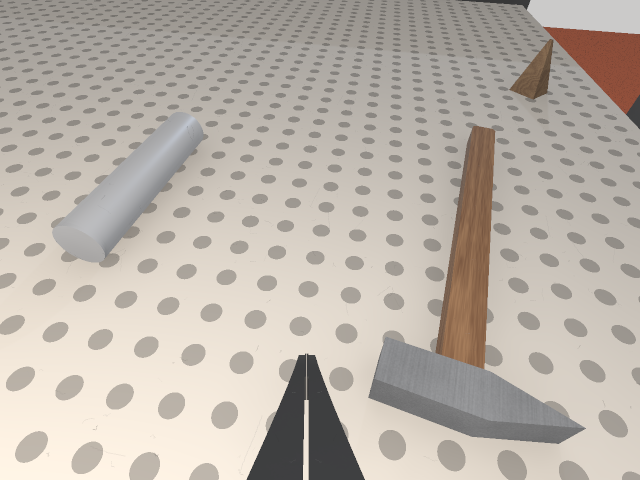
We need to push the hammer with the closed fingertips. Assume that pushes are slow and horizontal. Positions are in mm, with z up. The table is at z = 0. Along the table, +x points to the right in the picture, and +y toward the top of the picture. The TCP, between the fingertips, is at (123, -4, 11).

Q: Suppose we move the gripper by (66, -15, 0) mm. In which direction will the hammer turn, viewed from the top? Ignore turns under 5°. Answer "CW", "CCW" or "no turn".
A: CCW

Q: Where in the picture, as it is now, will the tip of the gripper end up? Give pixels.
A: (456, 399)

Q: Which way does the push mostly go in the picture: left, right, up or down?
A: right

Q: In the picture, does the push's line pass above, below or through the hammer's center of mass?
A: Below it

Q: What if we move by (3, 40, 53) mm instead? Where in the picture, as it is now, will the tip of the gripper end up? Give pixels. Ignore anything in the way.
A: (316, 221)

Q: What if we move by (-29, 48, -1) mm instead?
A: (255, 281)

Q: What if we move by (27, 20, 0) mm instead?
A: (362, 326)

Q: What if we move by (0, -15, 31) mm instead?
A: (306, 364)

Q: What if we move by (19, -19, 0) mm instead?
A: (349, 406)
